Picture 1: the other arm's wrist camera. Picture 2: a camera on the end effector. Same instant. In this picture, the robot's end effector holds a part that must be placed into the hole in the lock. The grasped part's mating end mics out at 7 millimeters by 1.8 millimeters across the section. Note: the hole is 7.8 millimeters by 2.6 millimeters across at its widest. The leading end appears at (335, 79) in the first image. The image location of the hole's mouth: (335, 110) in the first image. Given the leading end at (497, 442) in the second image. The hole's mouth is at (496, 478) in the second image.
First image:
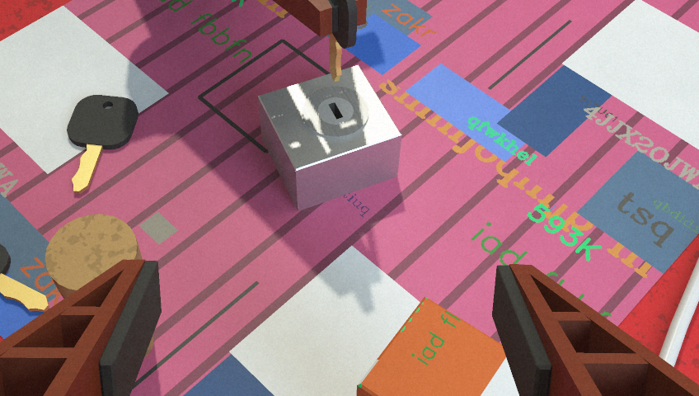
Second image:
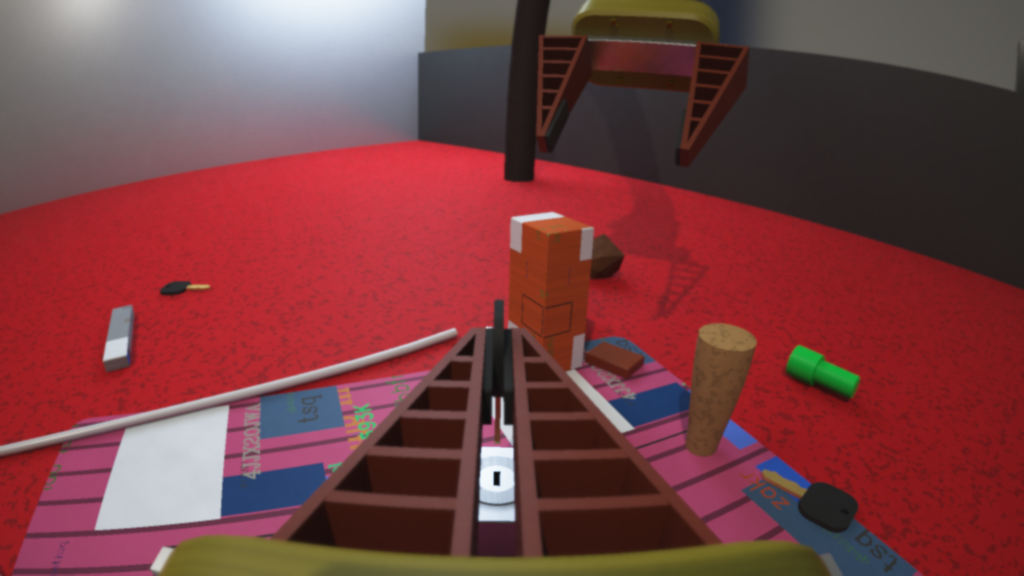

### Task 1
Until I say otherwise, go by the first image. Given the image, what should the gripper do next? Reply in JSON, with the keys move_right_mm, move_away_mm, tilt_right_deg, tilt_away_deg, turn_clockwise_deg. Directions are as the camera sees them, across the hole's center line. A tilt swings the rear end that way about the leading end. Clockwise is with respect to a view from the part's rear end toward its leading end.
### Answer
{"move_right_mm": 0.1, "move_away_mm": -0.1, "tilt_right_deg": 0, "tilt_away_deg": 0, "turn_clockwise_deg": 0}
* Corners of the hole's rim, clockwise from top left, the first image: (328, 104), (334, 102), (343, 117), (336, 119)
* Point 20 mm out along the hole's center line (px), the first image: (335, 72)
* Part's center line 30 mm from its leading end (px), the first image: (336, 13)
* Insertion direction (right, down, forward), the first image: [-0.02, 0.58, 0.81]
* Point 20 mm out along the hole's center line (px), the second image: (497, 433)
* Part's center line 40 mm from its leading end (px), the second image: (498, 331)
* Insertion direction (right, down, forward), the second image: [-0.02, 0.93, 0.38]
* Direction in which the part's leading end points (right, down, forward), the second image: [-0.02, 0.93, 0.37]
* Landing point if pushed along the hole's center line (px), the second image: (497, 478)
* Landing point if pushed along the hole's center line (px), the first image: (335, 110)
